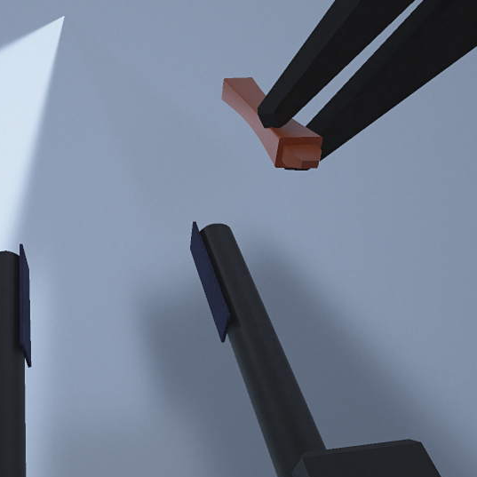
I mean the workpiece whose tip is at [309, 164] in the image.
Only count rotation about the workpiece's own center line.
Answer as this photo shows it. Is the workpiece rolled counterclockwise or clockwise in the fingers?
Clockwise
